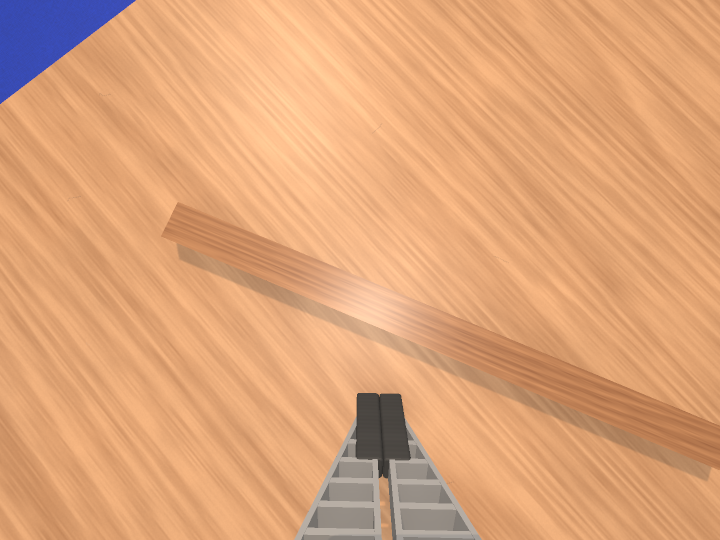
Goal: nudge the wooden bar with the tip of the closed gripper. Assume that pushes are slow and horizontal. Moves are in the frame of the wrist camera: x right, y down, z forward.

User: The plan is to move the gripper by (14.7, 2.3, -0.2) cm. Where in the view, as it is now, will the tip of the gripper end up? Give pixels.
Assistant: (709, 455)

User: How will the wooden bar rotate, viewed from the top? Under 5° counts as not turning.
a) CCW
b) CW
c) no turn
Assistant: c
